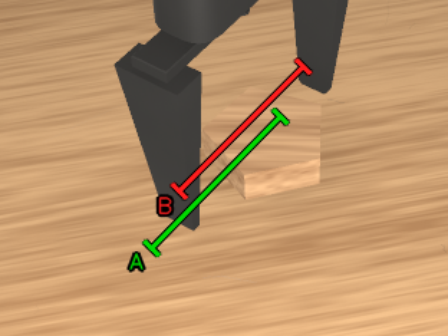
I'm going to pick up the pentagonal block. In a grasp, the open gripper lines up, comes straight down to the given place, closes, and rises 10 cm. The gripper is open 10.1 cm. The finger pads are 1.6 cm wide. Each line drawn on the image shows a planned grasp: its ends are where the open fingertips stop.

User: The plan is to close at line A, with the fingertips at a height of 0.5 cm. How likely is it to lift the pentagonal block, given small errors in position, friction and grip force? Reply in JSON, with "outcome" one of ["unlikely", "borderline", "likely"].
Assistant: {"outcome": "unlikely"}
